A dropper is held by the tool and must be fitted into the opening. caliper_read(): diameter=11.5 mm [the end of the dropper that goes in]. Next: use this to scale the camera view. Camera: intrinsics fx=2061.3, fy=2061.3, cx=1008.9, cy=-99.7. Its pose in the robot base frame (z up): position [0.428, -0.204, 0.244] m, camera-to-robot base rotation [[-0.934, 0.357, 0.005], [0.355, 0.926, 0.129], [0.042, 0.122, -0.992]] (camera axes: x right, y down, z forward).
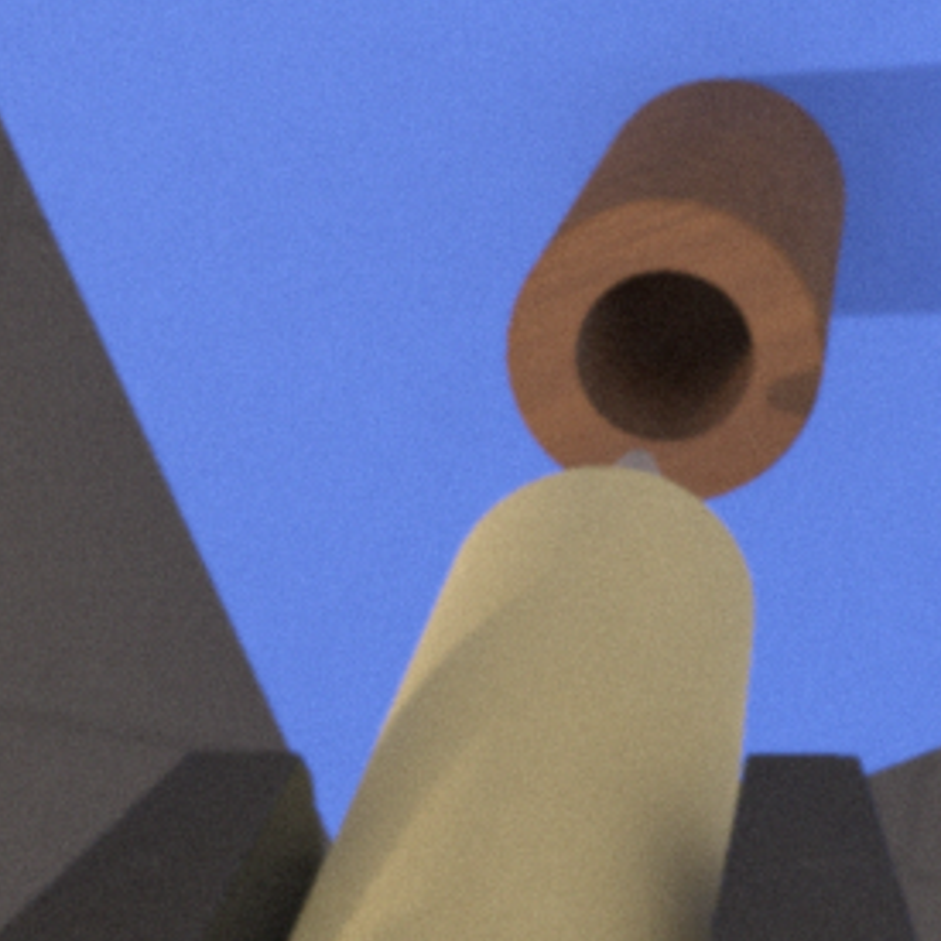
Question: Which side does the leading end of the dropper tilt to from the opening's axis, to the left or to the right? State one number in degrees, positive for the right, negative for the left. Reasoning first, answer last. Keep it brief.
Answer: Leading end at (638, 466)
30 mm back along its center line: (578, 697)
If it were straight, that would be at (557, 698)
The difference has a component of 19.4 px to the right
At about 19.66 px/mm, that's 19.4 / 19.66 = 1.0 mm
Its tail end leans asin(1.0 / 30) = 2° that way, so its leading end points to the left
Final answer: -2

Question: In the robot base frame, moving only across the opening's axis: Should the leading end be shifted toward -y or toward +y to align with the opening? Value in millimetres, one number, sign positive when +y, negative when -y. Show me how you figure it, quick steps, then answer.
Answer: Move to the right ≈ -0.8 mm, along [-0.76, 0.65, 0.00]
Move further from the camera ≈ -3.1 mm, along [0.65, 0.76, 0.00]
y: -0.8 × 0.65 + -3.1 × 0.76 = -2.9 mm
Final answer: -2.9

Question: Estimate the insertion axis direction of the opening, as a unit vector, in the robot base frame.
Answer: [0.00, 0.00, -1.00]

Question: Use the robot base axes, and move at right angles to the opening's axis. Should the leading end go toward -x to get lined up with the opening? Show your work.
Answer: Move to the right ≈ -0.8 mm, along [-0.76, 0.65, 0.00]
Move further from the camera ≈ -3.1 mm, along [0.65, 0.76, 0.00]
x: -0.8 × -0.76 + -3.1 × 0.65 = -1.4 mm
Final answer: Yes

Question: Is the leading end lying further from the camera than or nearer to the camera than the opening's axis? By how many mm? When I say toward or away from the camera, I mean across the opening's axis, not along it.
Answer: Further, 3.1 mm

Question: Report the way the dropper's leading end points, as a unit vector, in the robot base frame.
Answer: [0.03, -0.01, -1.00]

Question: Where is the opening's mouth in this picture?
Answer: (665, 356)

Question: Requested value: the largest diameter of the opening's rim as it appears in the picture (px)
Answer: 180 px

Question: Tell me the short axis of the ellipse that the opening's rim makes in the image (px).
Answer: 172 px

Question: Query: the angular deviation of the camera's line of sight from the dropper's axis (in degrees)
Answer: 23 deg

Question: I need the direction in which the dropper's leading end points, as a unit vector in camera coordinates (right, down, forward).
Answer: [-0.08, -0.12, 0.99]

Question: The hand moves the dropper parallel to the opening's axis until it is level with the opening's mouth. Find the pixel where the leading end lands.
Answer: (661, 399)

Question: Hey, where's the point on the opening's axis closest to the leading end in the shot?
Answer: (642, 419)

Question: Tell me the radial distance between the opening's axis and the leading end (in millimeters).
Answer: 3.2 mm
